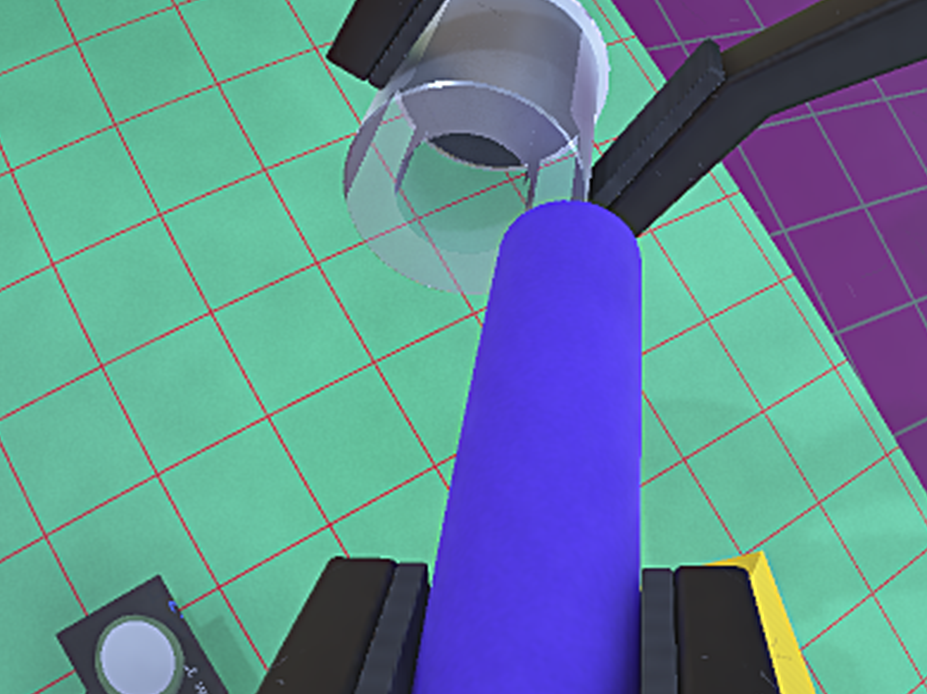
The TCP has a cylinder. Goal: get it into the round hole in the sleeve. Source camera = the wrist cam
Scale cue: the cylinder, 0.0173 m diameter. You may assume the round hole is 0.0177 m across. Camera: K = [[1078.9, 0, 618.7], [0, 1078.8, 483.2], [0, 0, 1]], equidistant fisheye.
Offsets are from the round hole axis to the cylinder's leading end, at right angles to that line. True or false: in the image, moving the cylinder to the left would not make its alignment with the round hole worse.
True
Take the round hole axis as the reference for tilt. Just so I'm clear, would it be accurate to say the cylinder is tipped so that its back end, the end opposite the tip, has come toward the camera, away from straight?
Yes
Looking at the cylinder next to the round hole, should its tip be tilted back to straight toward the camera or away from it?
Its tip should be tilted back toward the camera.
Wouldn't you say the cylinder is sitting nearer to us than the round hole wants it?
No
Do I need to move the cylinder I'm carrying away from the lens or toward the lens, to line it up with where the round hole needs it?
I need to move it toward the lens.
